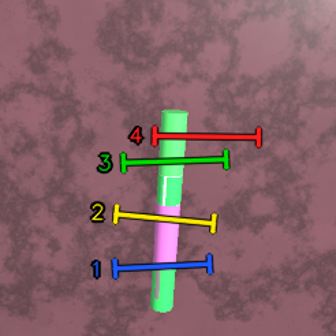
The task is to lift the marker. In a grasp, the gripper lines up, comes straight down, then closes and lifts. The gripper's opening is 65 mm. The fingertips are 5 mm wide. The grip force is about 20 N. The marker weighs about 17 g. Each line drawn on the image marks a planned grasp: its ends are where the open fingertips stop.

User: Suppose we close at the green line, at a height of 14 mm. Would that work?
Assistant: No
